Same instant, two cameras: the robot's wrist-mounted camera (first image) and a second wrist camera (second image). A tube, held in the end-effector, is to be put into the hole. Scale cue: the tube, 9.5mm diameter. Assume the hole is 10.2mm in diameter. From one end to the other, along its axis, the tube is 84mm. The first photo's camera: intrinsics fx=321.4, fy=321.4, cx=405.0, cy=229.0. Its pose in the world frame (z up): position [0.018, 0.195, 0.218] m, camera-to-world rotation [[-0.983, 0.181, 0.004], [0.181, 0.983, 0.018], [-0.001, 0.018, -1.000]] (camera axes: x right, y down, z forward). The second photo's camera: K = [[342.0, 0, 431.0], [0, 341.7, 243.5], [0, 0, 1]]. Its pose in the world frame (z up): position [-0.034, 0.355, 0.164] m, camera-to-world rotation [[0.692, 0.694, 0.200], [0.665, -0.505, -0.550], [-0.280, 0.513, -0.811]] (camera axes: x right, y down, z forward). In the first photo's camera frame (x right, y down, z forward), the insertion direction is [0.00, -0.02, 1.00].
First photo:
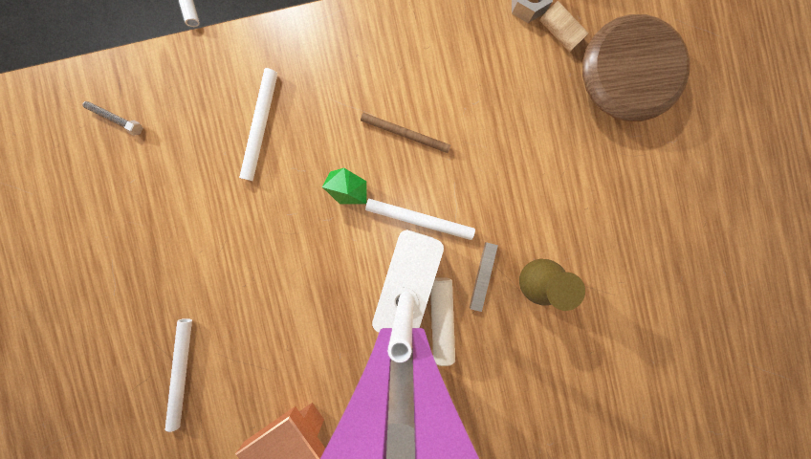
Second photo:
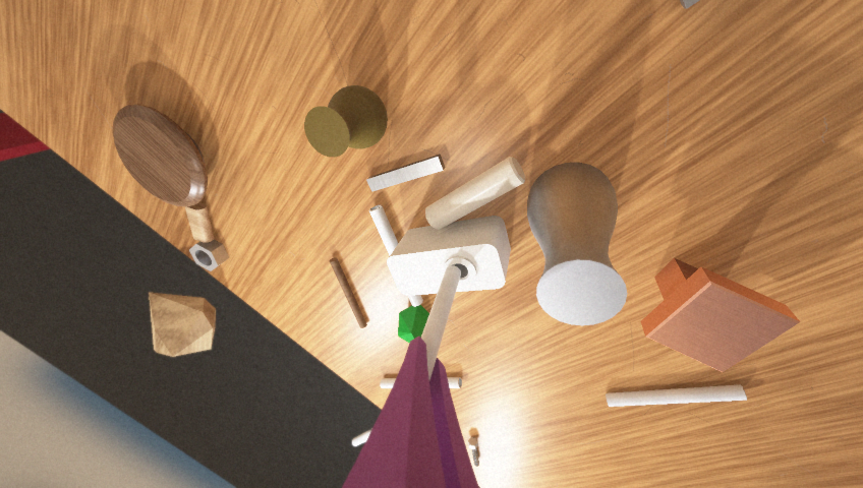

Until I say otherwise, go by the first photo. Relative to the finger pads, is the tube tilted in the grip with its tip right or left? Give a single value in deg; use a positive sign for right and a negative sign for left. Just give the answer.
2
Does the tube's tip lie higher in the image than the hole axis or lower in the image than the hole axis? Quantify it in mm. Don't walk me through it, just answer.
2.8 mm higher
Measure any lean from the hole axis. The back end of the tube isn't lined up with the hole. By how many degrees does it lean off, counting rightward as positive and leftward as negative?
-2°
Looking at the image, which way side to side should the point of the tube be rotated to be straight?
Left
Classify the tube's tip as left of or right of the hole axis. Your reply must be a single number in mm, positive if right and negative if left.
2.0
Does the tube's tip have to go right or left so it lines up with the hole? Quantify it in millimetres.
2.0 mm left
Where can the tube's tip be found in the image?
[406, 298]
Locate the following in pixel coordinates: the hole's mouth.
[403, 302]
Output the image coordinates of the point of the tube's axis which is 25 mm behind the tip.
[405, 309]
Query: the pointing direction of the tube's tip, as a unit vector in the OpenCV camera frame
[0.04, -0.03, 1.00]
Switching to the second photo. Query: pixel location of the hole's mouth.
[459, 271]
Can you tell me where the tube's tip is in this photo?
[453, 272]
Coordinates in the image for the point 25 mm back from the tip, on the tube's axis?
[444, 300]
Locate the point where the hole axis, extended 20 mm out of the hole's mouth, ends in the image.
[451, 293]
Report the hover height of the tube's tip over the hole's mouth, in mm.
1.3
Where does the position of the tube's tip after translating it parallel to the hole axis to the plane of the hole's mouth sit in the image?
[453, 270]
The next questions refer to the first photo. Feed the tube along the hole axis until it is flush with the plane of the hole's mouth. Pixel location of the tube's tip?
[406, 298]
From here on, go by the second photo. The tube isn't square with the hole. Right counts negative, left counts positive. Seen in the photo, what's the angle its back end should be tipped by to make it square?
2°
